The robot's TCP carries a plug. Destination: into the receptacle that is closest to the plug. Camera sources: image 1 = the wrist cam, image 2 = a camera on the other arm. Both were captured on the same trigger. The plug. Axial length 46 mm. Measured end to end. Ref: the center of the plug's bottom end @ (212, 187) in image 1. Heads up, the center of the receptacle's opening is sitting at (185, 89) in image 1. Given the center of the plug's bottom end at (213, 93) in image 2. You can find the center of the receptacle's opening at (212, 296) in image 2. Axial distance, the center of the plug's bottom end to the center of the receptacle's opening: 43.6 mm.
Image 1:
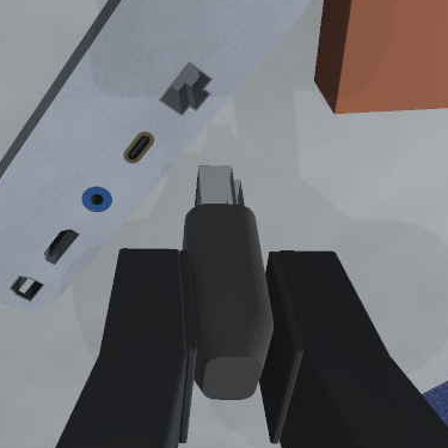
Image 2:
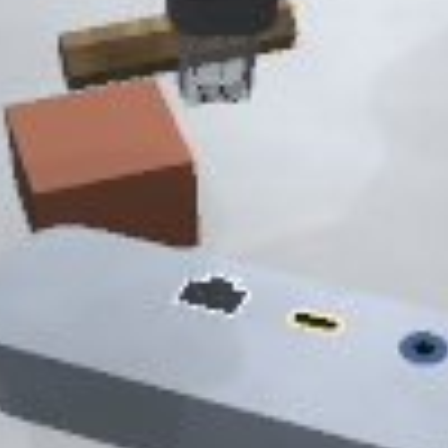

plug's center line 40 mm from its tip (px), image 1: (227, 346)
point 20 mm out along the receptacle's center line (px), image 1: (191, 124)
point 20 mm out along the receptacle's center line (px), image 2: (207, 213)
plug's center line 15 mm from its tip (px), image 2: (220, 16)
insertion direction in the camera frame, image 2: [0.06, 0.73, 0.68]
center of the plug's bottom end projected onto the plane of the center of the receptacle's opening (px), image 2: (222, 285)
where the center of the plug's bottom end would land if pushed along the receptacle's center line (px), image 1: (194, 99)

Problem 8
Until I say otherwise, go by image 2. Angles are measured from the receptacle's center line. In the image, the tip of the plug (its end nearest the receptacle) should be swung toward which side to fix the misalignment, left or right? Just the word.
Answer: right

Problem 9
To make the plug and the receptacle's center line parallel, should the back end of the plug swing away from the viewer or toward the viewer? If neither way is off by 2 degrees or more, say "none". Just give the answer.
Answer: none

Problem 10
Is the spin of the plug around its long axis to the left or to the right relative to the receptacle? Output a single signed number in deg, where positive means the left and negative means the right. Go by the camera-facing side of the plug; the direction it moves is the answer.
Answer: -34.9

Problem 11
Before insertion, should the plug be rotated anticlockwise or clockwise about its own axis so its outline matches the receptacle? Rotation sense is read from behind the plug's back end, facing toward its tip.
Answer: clockwise

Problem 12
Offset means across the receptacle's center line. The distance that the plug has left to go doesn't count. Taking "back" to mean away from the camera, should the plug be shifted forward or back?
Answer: forward

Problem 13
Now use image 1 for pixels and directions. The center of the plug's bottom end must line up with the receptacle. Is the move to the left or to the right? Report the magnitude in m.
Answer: left, 0.0019 m

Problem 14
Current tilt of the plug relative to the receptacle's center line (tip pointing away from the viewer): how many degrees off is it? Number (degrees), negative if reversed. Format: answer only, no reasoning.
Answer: -5.8

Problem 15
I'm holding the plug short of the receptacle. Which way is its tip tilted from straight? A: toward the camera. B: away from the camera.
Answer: A
